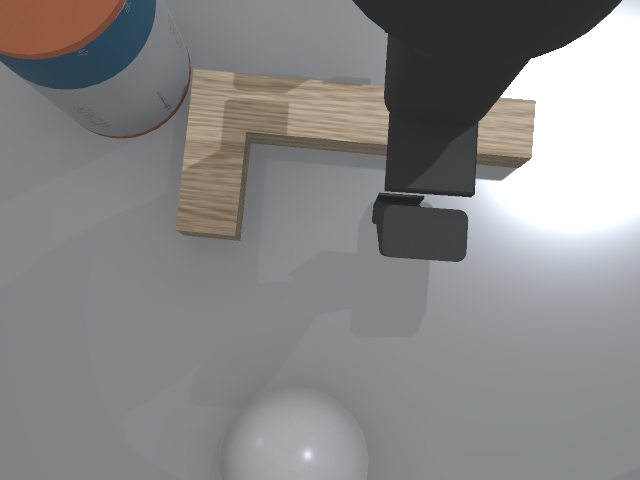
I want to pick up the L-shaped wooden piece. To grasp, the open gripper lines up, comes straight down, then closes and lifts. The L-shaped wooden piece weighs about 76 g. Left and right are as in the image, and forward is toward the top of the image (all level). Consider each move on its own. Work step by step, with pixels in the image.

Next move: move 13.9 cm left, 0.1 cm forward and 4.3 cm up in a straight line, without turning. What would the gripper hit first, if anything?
Path of the gripper's tip: [398, 119] to [28, 88]
Height above the table: 4.9 cm to 9.1 cm
After 9.5 cm, a finger hits the can at [156, 5].
Answer: The can

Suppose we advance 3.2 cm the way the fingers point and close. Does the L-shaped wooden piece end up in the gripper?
Open fingertips: [386, 217] and [397, 58]
Their height above the table: 1.7 cm
Way in: clear.
The fingers overlap it by 0.7 cm from their tips.
Width at the pads: 2.7 cm
Once gripped, the pads press on it head-on.
Weight: about 76 g
Center of mass: [326, 134], 3.1 cm horizontally from the middle of where it's gripped
The pads can hold that.
Answer: Yes

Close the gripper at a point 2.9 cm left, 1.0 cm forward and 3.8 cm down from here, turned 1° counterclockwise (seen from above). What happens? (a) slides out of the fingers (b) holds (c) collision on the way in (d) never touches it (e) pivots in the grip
Open fingertips: [324, 197] and [333, 42]
Their height above the table: 1.1 cm
Way in: clear.
The fingers overlap it by 1.2 cm from their tips.
Width at the pads: 2.6 cm
Once gripped, the pads press on it head-on.
Weight: about 76 g
Center of mass: [326, 134], 0.8 cm horizontally from the middle of where it's gripped
The pads can hold that.
Answer: b

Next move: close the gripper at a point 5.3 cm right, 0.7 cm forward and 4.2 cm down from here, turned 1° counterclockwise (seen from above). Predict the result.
Open fingertips: [500, 205] and [505, 52]
Their height above the table: 0.7 cm
Way in: clear.
The fingers overlap it by 1.7 cm from their tips.
Width at the pads: 2.6 cm
Once gripped, the pads press on it head-on.
Weight: about 76 g
Center of mass: [326, 134], 8.3 cm horizontally from the middle of where it's gripped
The pads can hold that.
Answer: It's held firmly, and lifts cleanly.

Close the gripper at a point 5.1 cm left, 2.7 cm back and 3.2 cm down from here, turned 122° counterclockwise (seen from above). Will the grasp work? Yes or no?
Open fingertips: [207, 232] and [352, 157]
Their height above the table: 1.7 cm
Way in: a finger hits the L-shaped wooden piece at [347, 141].
Answer: No

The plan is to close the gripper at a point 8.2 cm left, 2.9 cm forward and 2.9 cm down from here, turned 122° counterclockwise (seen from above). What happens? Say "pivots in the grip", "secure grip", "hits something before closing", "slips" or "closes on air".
Open fingertips: [140, 111] and [284, 38]
Their height above the table: 1.9 cm
Way in: a finger hits the can at [73, 43].
Answer: hits something before closing
